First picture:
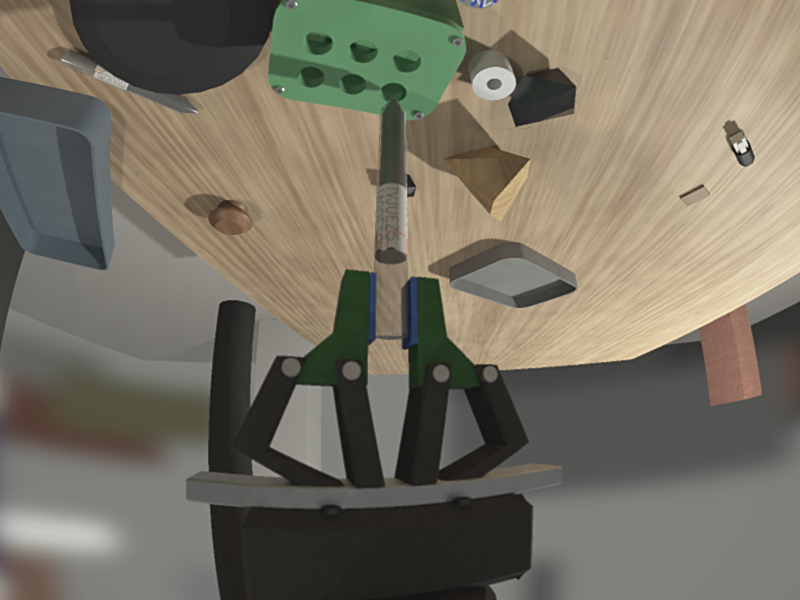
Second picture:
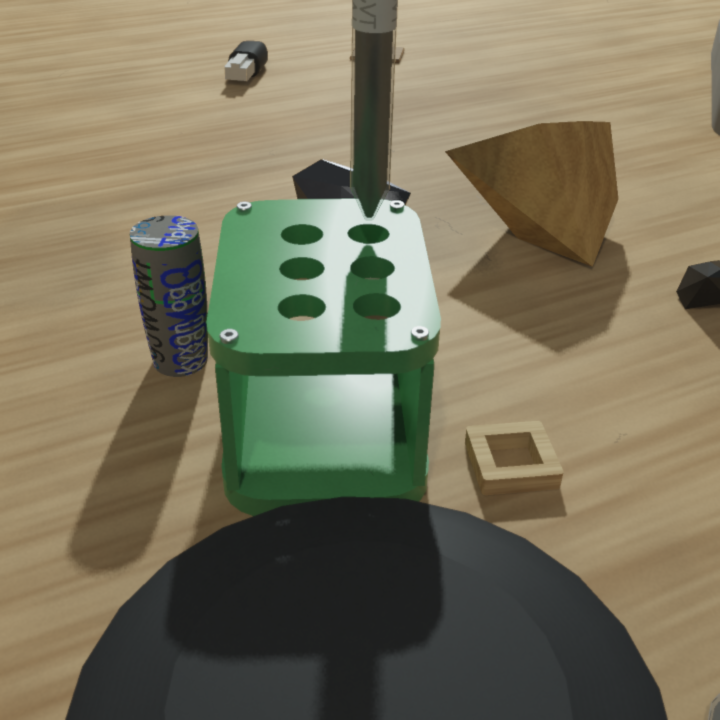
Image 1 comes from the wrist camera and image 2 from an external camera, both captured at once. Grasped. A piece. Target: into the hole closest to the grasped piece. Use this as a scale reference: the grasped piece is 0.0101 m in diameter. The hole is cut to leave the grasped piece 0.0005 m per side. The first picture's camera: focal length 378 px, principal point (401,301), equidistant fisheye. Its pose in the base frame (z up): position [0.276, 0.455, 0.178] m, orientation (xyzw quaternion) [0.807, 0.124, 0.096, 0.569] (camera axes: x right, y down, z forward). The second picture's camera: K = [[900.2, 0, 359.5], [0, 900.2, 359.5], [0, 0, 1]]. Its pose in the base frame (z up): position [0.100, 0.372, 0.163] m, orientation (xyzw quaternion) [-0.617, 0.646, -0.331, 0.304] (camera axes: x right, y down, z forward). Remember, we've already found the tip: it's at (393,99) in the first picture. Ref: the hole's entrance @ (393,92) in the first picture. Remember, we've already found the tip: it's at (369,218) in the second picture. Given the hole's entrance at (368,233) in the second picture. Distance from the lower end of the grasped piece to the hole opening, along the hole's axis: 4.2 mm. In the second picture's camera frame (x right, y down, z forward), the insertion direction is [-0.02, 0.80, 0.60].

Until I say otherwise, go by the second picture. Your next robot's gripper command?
It's lined up and straight, so guide it straight in.
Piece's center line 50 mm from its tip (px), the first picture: (391,195)
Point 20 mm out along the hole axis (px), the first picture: (393,124)
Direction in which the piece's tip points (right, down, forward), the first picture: [0.00, -0.94, 0.34]
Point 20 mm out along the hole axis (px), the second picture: (370,161)
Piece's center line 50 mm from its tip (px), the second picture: (374,19)
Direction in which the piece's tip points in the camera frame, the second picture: [-0.02, 0.80, 0.61]
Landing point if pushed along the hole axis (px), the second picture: (368,233)
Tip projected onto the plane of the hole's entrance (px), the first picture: (393,93)
